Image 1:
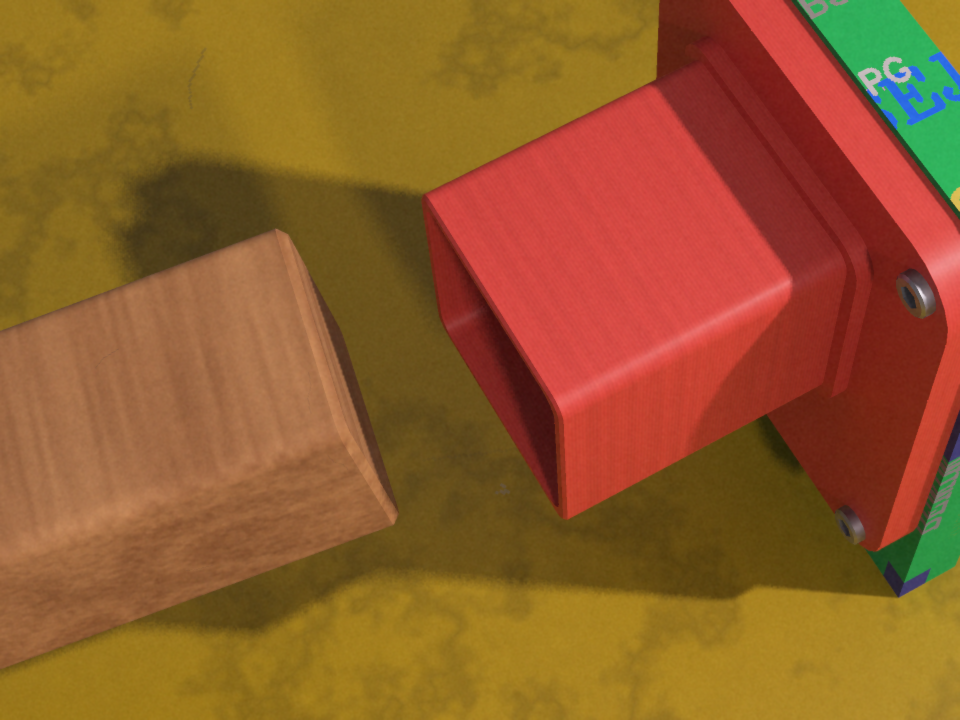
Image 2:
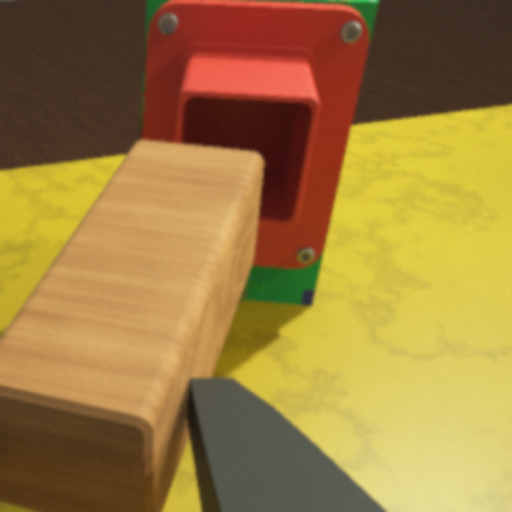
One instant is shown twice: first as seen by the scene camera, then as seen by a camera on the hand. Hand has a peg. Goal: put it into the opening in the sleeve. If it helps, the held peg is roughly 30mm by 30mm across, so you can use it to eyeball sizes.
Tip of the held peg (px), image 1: [344, 376]
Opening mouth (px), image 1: [493, 363]
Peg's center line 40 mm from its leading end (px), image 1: [38, 489]
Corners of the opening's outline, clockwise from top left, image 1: [424, 203], [554, 409], [559, 514], [442, 323]
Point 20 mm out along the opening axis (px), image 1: [344, 439]
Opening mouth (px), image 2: [240, 161]
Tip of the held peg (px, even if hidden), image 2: [195, 202]
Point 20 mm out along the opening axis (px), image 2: [240, 194]
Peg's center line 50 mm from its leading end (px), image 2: [129, 333]
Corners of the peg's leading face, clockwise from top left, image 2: [138, 141], [260, 154], [249, 260], [140, 244]
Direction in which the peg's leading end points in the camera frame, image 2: [0.35, -0.64, 0.68]
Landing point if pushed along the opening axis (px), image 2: [198, 177]
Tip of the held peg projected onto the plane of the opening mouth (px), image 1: [457, 319]
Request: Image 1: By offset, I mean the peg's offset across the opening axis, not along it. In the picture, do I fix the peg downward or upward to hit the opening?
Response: Fix it downward in the picture.
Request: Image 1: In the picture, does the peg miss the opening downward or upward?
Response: It misses upward in the picture.
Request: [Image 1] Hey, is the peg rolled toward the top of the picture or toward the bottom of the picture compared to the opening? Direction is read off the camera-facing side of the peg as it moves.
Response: Up
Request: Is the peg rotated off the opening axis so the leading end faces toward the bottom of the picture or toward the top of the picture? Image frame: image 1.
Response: Down
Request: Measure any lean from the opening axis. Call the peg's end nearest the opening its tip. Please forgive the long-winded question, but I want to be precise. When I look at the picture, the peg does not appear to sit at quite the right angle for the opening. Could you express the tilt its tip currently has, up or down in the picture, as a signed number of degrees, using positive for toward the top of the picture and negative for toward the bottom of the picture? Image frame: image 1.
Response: -6.8°
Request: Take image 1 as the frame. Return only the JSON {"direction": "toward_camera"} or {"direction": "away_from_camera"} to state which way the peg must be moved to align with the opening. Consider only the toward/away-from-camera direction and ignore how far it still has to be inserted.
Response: {"direction": "toward_camera"}
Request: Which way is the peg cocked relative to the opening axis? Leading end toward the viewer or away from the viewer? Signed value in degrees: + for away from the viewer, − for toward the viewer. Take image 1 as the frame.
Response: -11.5
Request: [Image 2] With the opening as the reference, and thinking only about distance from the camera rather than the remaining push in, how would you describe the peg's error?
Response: Further from the camera than the target
